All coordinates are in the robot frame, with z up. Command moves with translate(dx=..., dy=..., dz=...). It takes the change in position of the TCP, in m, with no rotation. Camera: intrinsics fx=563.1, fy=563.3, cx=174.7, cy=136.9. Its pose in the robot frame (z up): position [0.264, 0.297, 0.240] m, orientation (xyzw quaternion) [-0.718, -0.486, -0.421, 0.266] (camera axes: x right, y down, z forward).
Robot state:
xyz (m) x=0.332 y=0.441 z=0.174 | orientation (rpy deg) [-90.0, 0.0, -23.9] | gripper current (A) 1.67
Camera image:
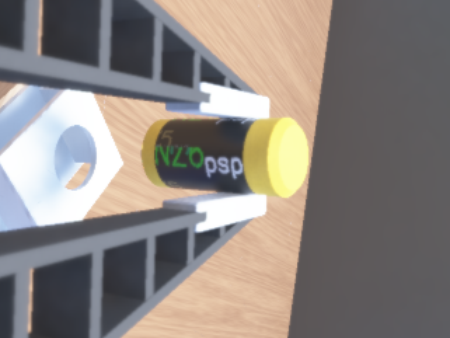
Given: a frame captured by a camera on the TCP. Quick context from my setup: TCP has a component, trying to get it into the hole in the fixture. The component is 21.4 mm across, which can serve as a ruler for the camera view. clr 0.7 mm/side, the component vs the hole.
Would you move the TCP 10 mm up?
translate(dx=0.000, dy=0.000, dz=0.010)
